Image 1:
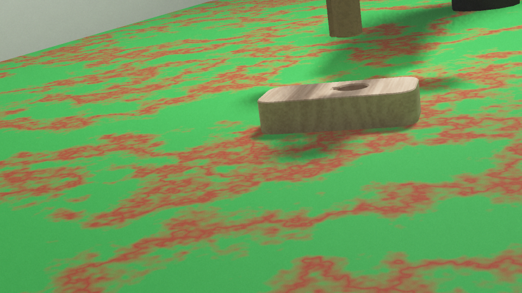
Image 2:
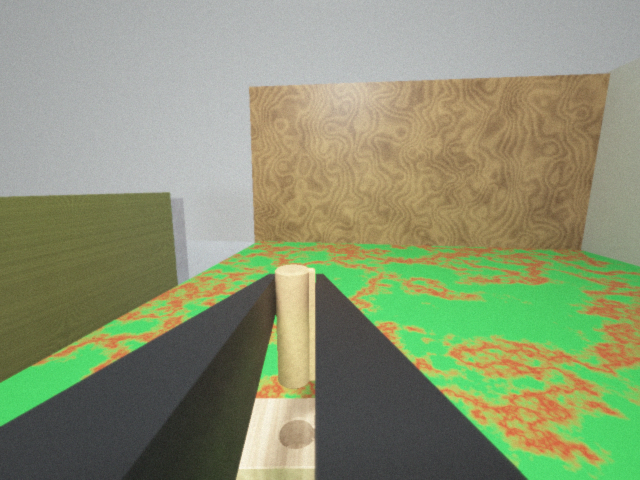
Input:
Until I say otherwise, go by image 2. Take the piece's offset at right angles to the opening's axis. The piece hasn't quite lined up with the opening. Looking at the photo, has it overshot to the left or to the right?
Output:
It has overshot to the left.
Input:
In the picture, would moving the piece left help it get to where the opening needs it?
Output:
No
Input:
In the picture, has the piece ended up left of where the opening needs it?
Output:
Yes
